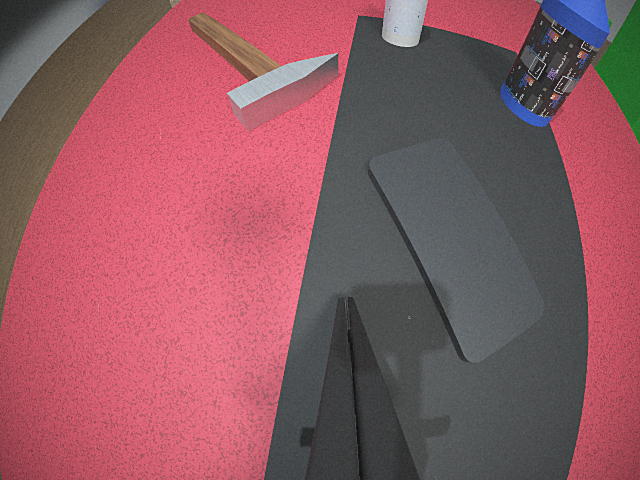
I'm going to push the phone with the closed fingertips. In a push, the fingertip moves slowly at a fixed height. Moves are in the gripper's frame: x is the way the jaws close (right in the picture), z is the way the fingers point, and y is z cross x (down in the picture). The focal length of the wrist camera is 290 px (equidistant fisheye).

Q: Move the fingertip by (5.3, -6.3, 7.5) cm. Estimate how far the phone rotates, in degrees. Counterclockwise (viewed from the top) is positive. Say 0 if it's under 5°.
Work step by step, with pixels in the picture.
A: The push goes from (345, 302) to (409, 165).
In the picture, it goes mostly up.
The center of mass is at (460, 237).
The push's line passes left of the center of mass.
Pushing up, left of the center of mass, turns it clockwise.
Answer: -21

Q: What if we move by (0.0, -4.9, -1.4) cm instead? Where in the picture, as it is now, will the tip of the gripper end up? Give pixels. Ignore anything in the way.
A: (348, 242)
